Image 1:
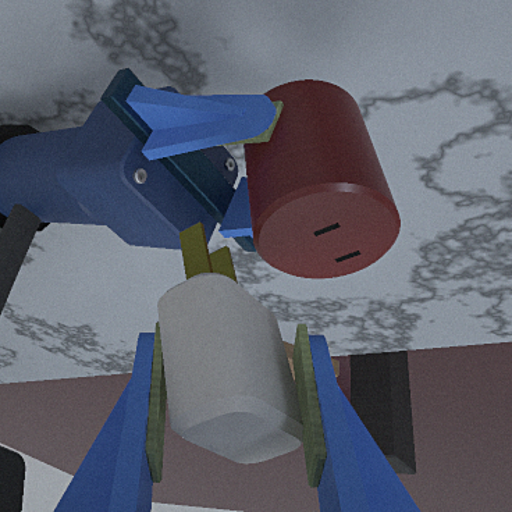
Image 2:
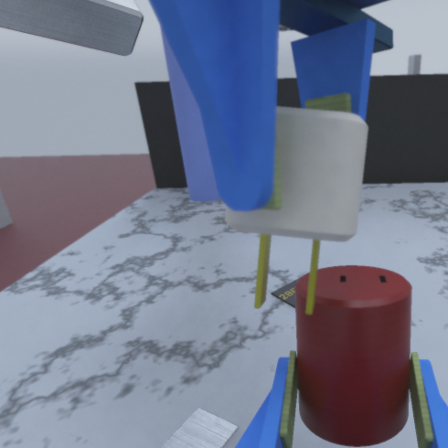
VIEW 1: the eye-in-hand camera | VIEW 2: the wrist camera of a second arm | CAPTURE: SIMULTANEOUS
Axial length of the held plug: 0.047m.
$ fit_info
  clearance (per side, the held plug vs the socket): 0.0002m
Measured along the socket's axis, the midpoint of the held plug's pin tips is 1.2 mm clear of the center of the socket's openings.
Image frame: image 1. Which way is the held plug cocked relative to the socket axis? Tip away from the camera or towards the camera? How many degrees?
4 deg towards
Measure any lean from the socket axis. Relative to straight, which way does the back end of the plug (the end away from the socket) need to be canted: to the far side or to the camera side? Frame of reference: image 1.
Camera side
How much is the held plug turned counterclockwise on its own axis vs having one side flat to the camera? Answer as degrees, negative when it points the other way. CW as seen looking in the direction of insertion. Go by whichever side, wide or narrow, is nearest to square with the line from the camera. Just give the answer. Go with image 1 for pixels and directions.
25
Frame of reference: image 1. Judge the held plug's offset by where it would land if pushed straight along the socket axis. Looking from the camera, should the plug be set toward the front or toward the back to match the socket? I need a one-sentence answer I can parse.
It should be set toward the back.
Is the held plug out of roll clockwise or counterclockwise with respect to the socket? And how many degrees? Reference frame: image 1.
1 deg clockwise
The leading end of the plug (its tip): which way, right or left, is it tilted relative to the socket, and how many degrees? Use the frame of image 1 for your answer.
Left, 8°
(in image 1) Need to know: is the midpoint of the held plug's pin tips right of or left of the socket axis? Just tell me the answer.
left
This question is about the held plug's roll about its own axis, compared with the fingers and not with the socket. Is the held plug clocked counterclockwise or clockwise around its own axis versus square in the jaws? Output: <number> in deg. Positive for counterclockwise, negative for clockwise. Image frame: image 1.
31
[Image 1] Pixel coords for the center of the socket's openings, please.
(337, 243)
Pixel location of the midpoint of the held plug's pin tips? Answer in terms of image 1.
(204, 239)
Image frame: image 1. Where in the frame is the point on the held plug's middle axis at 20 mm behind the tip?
(218, 310)
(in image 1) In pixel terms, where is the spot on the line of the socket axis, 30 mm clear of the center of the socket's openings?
(365, 354)
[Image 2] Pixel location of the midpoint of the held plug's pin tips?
(284, 308)
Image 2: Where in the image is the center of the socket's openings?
(362, 278)
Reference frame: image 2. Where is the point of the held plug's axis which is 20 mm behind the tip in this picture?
(292, 229)
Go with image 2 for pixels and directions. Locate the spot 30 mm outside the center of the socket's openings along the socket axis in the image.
(362, 184)
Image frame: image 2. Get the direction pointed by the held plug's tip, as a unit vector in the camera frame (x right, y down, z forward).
[-0.10, 0.99, 0.09]
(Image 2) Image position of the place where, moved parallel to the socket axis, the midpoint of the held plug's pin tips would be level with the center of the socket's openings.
(285, 312)
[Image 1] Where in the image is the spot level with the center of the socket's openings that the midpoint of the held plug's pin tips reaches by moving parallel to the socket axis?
(204, 236)
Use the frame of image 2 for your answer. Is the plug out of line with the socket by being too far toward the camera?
Yes
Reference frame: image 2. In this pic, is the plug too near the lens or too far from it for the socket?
Too near
